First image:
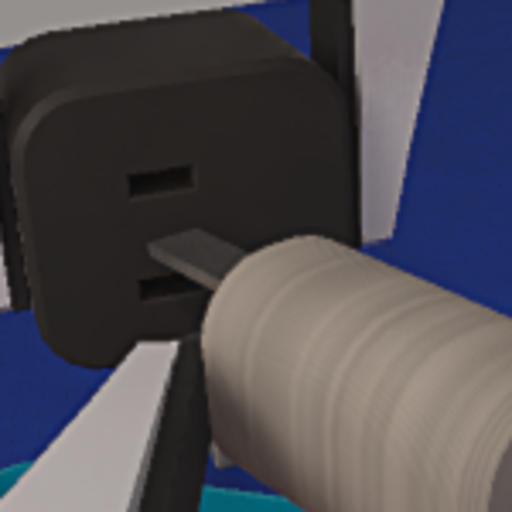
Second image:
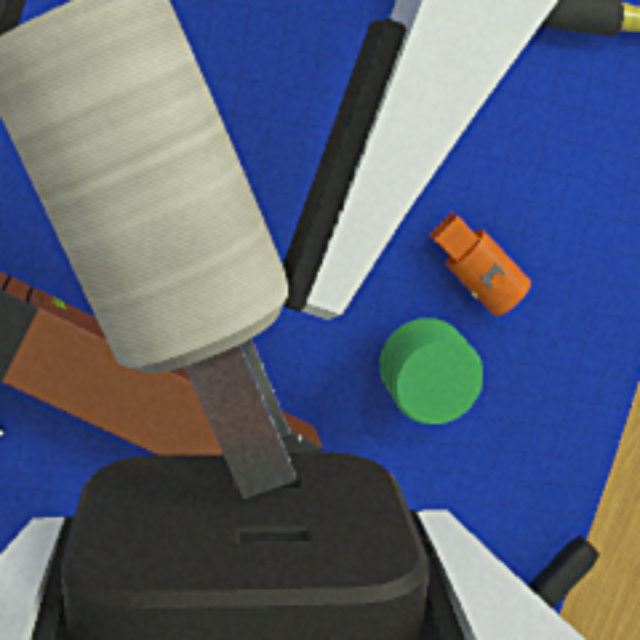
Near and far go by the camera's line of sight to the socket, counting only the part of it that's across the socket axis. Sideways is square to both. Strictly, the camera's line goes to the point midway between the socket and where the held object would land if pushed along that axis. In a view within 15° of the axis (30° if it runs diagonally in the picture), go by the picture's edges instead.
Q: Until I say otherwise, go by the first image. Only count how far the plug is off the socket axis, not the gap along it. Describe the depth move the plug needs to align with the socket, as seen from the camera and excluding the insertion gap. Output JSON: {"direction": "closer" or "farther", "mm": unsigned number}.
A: {"direction": "closer", "mm": 6}
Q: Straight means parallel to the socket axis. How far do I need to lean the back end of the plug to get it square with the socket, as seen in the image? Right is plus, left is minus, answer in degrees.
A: -20°
